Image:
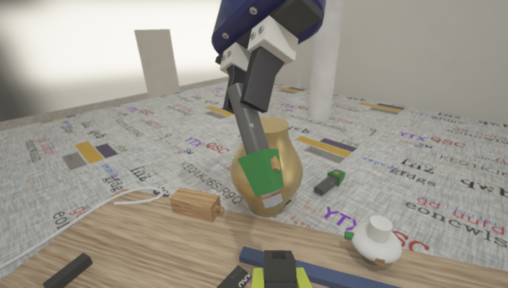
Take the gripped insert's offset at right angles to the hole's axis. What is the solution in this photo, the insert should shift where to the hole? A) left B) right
B
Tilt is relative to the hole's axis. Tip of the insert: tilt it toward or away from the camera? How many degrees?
Toward, 4°
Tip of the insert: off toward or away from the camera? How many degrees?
Away, 4°
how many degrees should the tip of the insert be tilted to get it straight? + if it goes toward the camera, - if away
+4°
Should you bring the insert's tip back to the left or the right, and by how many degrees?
The left, 16°
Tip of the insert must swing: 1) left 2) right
1
